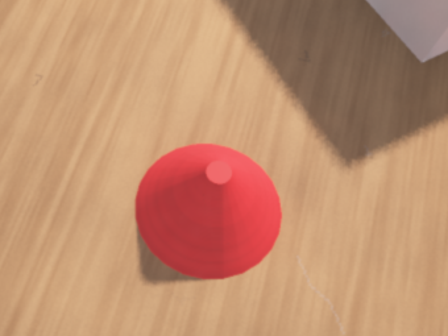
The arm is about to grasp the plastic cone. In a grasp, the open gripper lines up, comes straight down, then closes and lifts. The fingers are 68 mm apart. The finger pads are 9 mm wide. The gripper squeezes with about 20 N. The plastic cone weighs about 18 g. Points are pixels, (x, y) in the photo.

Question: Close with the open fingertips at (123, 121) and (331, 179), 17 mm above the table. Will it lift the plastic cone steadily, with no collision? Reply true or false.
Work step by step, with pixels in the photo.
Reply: Way in: clear.
The fingers overlap it by 4 mm from their tips.
They meet a corner or a slope.
That's too steep for friction to hold.
Answer: false
